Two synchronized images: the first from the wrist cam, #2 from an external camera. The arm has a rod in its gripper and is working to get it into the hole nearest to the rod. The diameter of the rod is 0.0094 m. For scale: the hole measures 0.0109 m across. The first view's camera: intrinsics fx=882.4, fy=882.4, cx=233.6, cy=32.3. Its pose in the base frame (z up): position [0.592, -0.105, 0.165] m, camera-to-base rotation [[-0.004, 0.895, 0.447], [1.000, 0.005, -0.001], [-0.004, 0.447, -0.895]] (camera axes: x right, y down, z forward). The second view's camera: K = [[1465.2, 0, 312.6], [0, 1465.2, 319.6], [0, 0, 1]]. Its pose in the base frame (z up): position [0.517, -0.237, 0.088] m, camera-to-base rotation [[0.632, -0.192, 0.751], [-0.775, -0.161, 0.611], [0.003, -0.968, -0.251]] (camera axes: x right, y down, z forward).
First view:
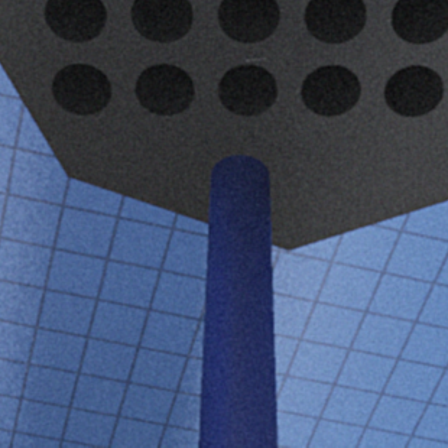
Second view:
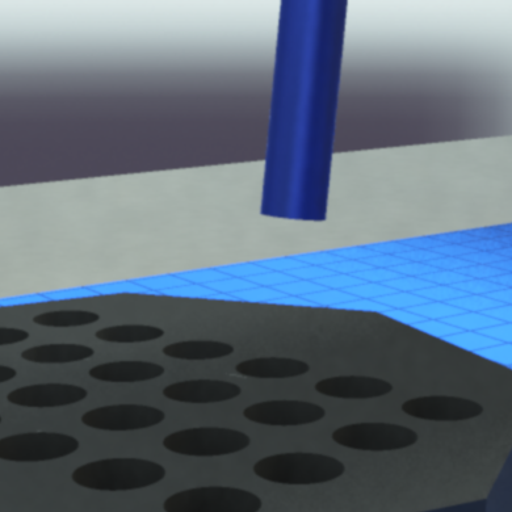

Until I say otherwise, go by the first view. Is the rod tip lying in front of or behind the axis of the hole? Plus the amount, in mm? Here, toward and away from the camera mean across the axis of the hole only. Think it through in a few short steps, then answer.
The first view: tip at (240, 176), hole at (247, 90)
The second view: tip at (293, 216), hole at (272, 367)
Let g be the gap along the axis, d the offset away from the first view's camera, and s the offset to the right in the first view
s ≈ -1.5 mm
In the first view it looks 13.7 mm out along the axis: 0.5 g + 0.86 d + 0.01 s = 13.7
In the second view it looks 21.6 mm out along the axis: 0.96 g + 0.22 d + 0.18 s = 21.6
Solving: g = 22.1 mm, d = 3.1 mm
So: 3.1 mm behind
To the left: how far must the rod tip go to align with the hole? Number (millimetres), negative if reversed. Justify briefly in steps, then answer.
Tip at (240, 176), hole at (247, 90)
Gap along the axis ≈ 22.1 mm
Pushed straight in, it lands at (239, 104)
Its miss has a component of 8.2 px to the left
Scale that way ≈ 5.53 px/mm
Offset = 8.2 / 5.53 = 1.5 mm
So: -1.5
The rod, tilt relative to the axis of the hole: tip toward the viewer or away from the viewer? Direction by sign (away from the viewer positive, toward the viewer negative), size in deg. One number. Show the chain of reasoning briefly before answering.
Tip at (240, 176)
30 mm back along its center line: (239, 338)
If it were straight, that would be at (240, 315)
The difference has a component of 24.8 px away from the viewer
At about 5.74 px/mm, that's 24.8 / 5.74 = 4.3 mm
Its rear end leans asin(4.3 / 30) = 8° that way, so its tip points toward the viewer
So: -8
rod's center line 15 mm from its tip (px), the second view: (303, 111)
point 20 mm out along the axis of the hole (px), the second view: (272, 233)
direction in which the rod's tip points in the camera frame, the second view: [-0.10, 0.98, 0.14]
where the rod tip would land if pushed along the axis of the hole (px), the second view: (293, 364)
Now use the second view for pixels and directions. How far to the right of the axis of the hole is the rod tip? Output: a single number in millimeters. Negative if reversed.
3.0
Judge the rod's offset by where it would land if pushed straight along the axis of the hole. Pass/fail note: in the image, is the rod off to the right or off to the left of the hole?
Off to the right
